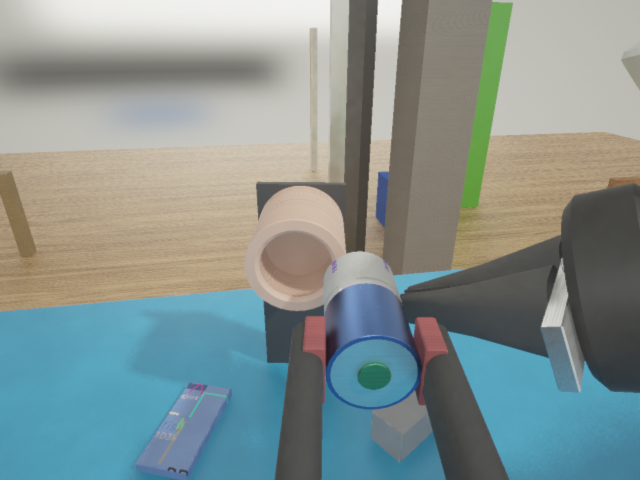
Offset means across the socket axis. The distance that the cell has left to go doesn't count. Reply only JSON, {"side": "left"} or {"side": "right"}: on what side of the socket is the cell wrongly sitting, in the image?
{"side": "right"}
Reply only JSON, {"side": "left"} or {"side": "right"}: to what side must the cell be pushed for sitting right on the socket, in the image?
{"side": "left"}
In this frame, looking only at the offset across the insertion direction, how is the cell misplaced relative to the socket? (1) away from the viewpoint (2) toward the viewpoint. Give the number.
1
